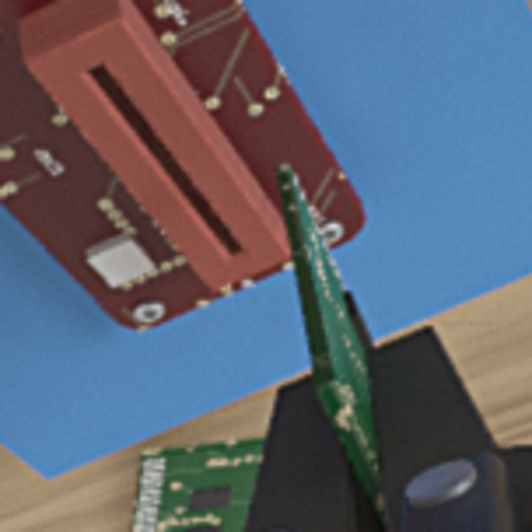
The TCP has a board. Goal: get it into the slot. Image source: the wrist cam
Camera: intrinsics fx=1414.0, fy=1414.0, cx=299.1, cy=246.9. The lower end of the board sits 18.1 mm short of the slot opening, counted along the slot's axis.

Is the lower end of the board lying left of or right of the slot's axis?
Right
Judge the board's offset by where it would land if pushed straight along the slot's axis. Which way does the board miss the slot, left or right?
right
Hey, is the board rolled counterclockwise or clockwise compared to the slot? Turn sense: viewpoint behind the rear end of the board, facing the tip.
Clockwise
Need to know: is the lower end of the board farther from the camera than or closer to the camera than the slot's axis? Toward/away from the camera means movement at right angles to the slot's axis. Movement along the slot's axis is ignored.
Farther
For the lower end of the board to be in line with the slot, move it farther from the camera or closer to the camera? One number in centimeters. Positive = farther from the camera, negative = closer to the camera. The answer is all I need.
-1.01
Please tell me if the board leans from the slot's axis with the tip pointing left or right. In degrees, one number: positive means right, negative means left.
3
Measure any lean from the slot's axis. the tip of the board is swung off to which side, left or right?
right
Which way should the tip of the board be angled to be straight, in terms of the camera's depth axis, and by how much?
Toward the camera, 32°
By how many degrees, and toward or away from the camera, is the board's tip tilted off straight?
32 degrees, away from the camera.
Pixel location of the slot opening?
[173, 172]
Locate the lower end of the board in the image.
[348, 310]
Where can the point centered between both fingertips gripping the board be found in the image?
[390, 440]
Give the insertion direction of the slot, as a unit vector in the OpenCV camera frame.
[-0.23, -0.76, 0.61]
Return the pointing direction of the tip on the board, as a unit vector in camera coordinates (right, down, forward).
[-0.07, -0.33, 0.94]
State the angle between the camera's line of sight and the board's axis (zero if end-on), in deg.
23
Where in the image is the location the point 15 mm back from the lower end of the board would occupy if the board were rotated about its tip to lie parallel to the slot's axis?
[383, 420]
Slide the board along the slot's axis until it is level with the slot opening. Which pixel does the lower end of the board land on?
[311, 193]
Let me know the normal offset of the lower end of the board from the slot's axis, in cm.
1.81
